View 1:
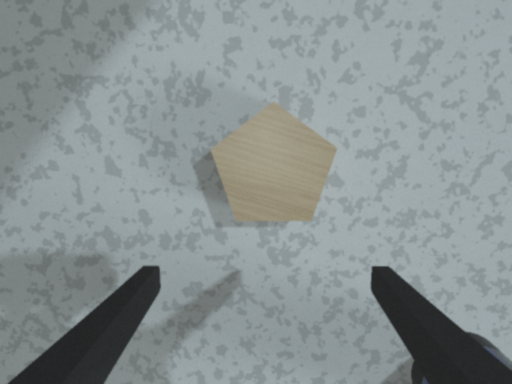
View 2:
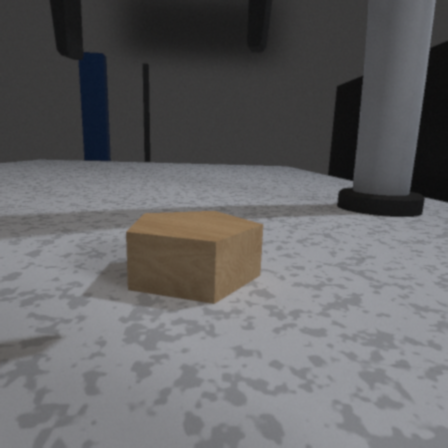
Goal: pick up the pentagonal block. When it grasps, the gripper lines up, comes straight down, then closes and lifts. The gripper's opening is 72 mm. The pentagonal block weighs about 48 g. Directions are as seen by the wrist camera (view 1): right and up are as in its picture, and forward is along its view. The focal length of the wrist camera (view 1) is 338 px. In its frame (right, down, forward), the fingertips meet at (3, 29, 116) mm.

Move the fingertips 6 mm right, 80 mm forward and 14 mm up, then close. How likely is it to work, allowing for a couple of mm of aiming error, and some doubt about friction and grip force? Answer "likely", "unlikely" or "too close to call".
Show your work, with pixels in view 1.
Open fingertips: (210, 217) and (334, 217)
Their height above the table: 17 mm
Way in: clear.
The fingers overlap it by 11 mm from their tips.
Width at the pads: 43 mm
Once gripped, the pads press on it about 20° from head-on.
Weight: about 48 g
Center of mass: (273, 166), 28 mm horizontally from the middle of where it's gripped
The pads can hold that.
Answer: likely

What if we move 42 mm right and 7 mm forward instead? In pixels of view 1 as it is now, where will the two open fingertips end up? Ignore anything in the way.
(281, 271) and (482, 272)

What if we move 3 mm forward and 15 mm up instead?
(162, 230) and (368, 230)

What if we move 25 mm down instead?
(160, 349) and (370, 351)

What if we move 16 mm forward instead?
(171, 266) and (357, 267)
